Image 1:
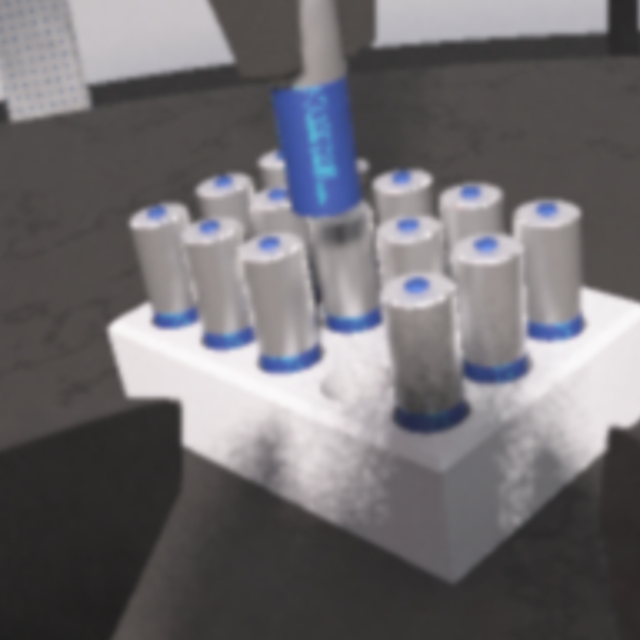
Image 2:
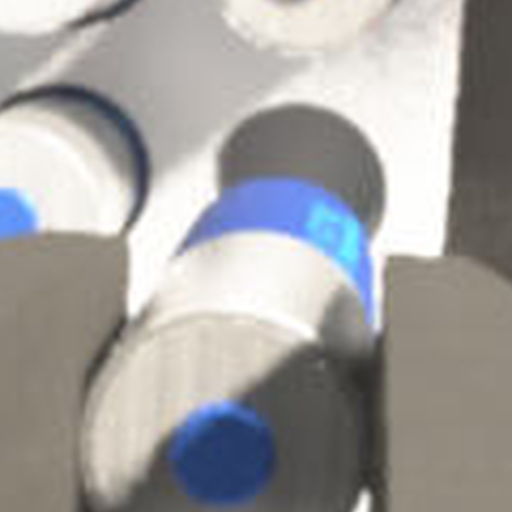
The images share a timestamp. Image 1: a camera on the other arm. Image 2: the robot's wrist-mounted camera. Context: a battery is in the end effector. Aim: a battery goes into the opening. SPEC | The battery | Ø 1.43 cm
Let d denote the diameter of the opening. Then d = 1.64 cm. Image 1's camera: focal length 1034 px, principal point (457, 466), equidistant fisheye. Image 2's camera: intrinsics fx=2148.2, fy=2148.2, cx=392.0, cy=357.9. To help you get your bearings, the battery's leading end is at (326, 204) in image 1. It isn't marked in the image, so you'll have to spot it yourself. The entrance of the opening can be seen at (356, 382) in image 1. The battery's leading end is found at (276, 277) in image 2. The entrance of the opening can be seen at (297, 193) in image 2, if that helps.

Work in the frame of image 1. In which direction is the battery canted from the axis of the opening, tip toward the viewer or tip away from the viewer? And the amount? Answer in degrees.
0.0°
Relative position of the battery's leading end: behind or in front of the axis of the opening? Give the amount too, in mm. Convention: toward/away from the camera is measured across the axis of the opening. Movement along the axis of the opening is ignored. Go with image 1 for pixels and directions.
0.4 mm behind
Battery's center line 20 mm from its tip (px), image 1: (312, 108)
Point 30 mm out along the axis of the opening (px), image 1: (336, 255)
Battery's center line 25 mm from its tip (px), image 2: (255, 347)
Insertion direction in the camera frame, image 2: [0.00, -0.20, 0.98]
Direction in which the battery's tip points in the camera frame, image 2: [0.00, -0.20, 0.98]
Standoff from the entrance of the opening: 41.1 mm
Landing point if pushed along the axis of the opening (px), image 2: (298, 200)
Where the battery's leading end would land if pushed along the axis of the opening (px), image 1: (354, 381)
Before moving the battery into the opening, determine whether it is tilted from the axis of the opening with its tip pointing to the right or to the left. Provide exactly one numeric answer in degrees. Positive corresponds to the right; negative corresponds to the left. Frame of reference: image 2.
0.0
